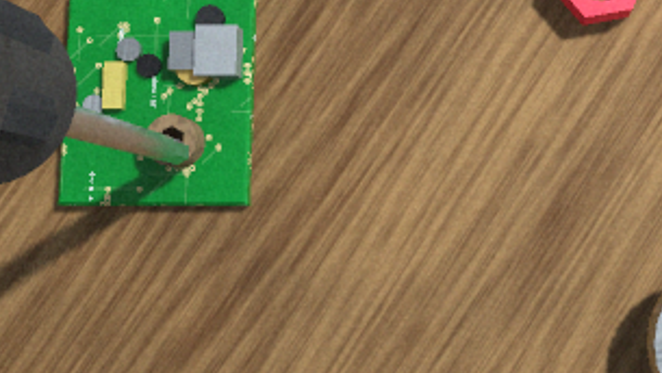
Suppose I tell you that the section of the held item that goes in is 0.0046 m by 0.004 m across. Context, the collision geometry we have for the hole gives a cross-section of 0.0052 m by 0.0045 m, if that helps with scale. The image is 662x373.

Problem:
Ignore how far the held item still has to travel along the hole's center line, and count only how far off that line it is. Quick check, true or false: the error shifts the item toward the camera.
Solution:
True

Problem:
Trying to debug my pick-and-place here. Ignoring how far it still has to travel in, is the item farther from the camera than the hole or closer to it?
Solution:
Closer

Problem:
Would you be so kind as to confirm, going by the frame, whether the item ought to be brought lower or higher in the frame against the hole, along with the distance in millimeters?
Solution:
Higher, 1.8 mm
